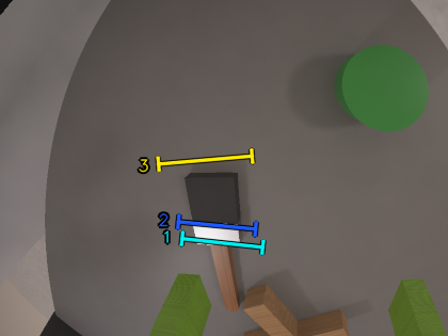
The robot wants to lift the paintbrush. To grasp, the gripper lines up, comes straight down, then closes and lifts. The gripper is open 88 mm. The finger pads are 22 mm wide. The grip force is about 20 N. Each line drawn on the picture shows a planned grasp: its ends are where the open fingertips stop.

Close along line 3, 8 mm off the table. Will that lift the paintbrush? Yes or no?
No
